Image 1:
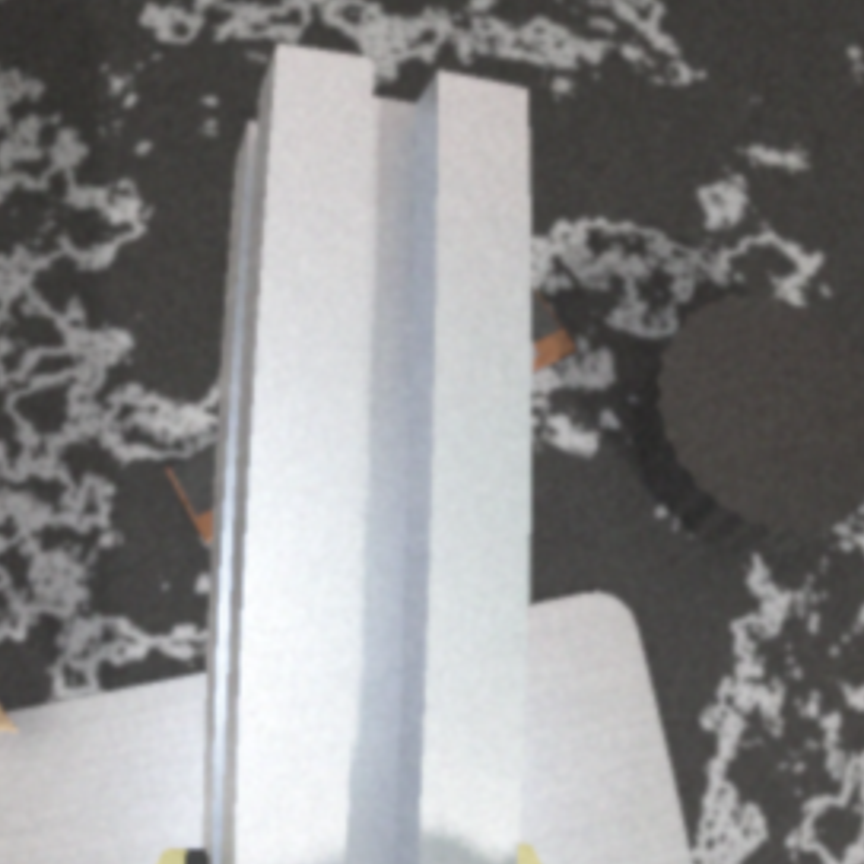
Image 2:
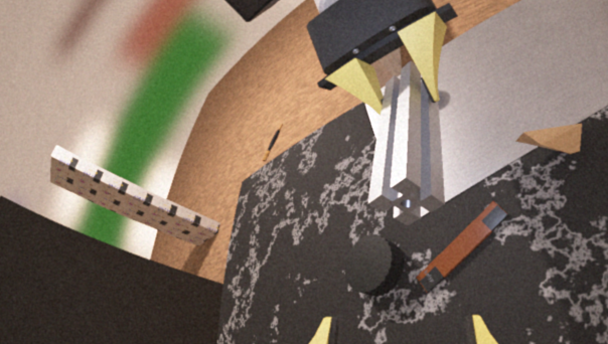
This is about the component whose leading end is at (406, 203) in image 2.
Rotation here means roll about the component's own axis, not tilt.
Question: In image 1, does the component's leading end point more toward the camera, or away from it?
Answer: Away

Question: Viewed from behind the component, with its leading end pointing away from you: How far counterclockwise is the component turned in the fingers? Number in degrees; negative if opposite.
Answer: -14
